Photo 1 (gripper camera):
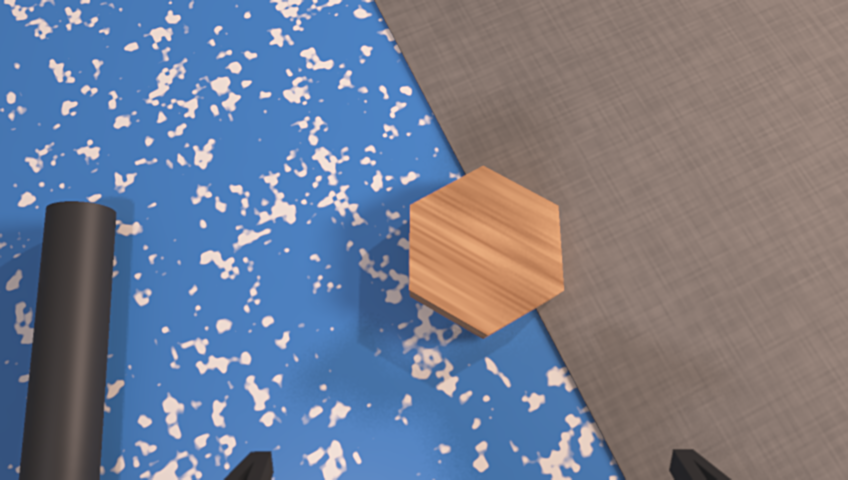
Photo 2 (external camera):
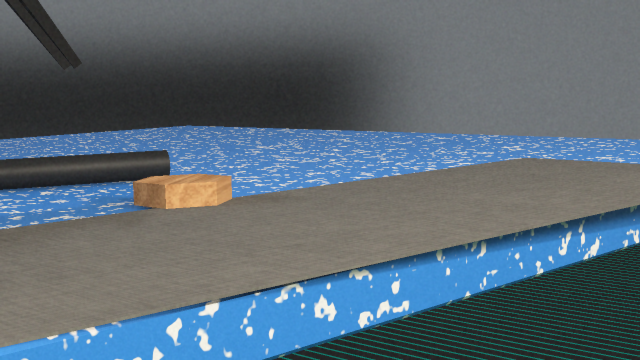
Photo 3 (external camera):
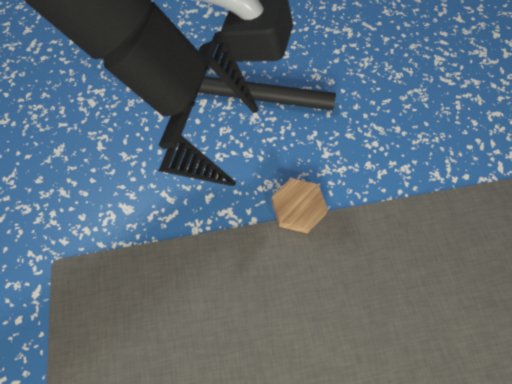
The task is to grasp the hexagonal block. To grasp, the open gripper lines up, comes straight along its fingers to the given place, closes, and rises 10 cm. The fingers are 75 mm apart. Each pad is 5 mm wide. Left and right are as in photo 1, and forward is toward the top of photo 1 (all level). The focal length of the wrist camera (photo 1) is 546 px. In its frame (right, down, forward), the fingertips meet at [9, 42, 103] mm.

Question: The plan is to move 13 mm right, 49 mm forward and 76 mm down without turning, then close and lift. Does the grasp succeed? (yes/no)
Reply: yes

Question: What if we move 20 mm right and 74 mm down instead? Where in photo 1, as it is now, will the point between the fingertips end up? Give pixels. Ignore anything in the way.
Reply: [512, 432]
